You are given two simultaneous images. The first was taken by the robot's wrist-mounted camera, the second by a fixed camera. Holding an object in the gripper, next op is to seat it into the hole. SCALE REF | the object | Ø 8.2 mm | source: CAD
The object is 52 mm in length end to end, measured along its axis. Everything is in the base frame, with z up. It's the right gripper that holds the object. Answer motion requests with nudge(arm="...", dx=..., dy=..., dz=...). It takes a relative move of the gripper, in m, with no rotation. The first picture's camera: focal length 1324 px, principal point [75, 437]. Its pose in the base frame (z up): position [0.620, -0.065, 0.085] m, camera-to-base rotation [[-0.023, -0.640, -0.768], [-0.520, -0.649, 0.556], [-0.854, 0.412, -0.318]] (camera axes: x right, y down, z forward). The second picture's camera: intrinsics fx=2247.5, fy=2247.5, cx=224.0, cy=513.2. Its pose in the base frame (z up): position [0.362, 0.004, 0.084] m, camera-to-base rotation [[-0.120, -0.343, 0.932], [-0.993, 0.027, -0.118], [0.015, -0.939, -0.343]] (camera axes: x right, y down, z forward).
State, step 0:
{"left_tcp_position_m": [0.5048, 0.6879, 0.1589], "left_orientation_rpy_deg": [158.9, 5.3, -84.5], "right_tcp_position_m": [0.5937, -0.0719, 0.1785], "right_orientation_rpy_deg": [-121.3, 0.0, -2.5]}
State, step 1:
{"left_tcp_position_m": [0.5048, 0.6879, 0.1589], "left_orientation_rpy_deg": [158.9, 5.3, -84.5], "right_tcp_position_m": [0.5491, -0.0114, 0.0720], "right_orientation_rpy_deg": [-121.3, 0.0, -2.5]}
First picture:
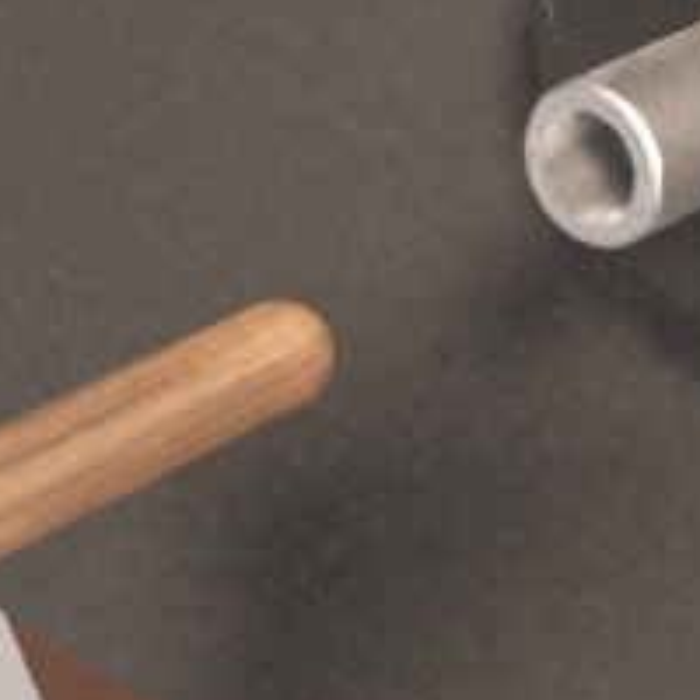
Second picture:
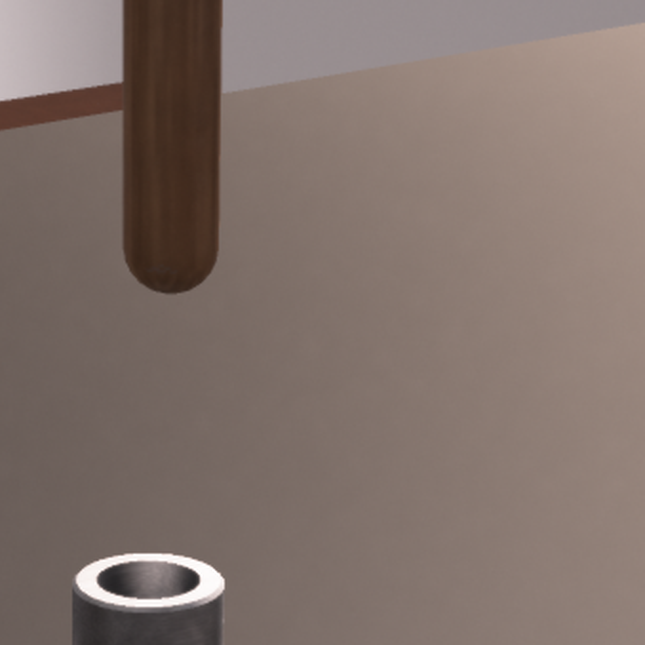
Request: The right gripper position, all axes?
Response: [0.5491, -0.0114, 0.0720]
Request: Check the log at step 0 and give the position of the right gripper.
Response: [0.5937, -0.0719, 0.1785]
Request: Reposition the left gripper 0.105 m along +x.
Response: nudge(arm="left", dx=0.1050, dy=0.0000, dz=0.0000)
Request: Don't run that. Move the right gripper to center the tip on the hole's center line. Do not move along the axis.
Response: nudge(arm="right", dx=0.0024, dy=0.0016, dz=0.0000)
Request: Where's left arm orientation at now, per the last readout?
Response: [158.9, 5.3, -84.5]
